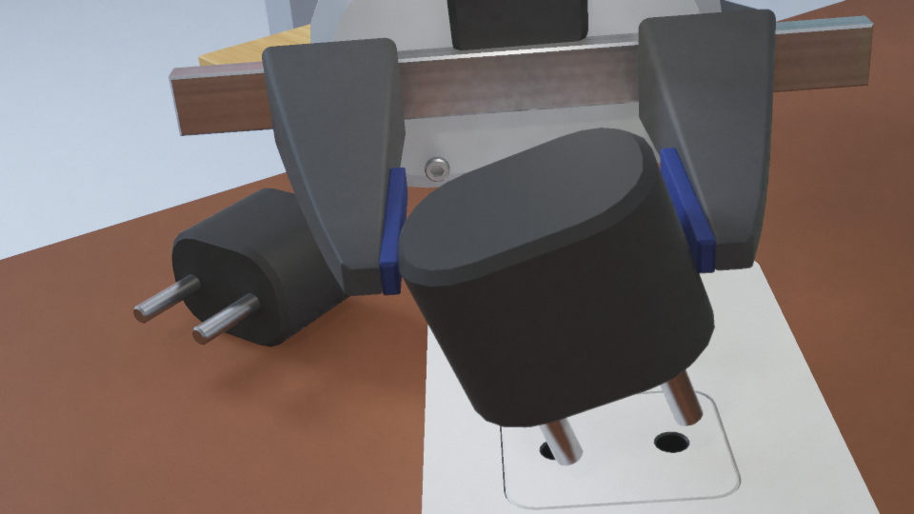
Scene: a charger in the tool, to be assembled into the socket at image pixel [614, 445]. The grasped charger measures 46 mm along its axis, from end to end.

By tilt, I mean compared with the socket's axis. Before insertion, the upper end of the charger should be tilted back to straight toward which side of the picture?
Right
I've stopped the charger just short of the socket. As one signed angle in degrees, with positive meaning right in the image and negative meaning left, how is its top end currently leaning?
-18°
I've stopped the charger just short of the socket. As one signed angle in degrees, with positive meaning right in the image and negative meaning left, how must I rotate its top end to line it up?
18°
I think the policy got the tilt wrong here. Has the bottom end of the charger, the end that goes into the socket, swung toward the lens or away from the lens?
away
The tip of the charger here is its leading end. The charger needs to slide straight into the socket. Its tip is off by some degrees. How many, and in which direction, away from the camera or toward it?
7 degrees, away from the camera.
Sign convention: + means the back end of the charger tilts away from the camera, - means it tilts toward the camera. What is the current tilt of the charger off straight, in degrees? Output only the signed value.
-7
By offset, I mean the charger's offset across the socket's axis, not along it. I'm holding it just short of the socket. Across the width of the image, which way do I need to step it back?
To the left.
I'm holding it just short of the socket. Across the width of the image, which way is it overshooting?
To the right.
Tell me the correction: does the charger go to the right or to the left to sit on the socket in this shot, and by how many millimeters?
To the left, 2.4 millimeters
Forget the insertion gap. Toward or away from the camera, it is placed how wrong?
Too much toward the camera
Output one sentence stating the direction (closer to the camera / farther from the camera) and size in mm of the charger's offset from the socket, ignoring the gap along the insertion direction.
The charger is 13.8 mm closer to the camera.
